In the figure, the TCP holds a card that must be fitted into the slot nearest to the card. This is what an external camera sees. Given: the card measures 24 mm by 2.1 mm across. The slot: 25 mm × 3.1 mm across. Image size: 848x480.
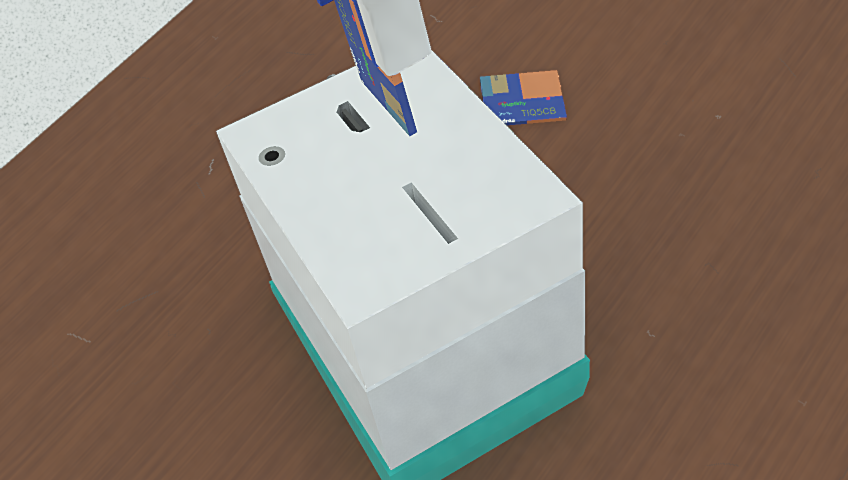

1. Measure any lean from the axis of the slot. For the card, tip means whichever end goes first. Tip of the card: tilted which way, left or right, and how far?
4° to the right
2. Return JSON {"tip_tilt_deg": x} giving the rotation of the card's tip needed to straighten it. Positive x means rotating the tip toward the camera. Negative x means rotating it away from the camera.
{"tip_tilt_deg": 2}
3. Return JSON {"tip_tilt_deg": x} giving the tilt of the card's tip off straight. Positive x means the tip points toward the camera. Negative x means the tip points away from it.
{"tip_tilt_deg": -2}
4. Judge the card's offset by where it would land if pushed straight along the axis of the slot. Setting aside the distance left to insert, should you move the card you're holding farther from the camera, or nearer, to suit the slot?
Farther
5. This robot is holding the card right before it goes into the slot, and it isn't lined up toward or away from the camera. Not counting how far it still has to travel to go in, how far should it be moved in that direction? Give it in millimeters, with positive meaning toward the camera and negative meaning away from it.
-2.4 mm
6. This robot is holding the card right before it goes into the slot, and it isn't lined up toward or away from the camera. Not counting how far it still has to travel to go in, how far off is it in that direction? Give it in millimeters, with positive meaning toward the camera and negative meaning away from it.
+2.4 mm
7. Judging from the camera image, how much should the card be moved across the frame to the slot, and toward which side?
5.1 mm toward the right
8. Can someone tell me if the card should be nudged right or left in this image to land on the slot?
It should be nudged right.
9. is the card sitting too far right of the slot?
no
